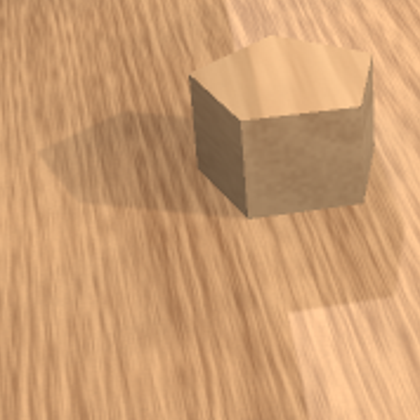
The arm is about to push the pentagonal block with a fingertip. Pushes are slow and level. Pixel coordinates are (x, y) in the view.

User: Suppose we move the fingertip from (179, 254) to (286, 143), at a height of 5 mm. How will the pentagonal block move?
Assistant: It slides along with almost no turn.
